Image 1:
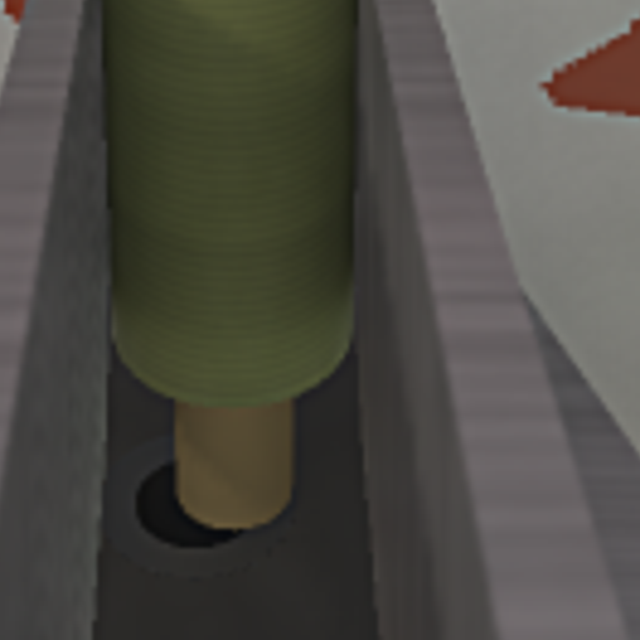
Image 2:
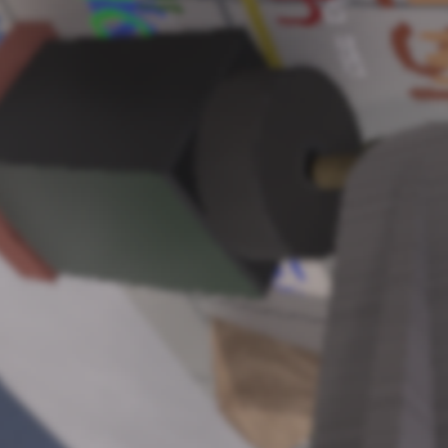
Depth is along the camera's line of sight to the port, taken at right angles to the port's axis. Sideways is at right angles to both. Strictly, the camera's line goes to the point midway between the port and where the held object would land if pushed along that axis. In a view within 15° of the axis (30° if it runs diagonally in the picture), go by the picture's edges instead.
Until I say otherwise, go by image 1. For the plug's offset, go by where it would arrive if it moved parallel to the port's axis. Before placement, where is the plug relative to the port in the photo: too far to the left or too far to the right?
It's too far to the right.
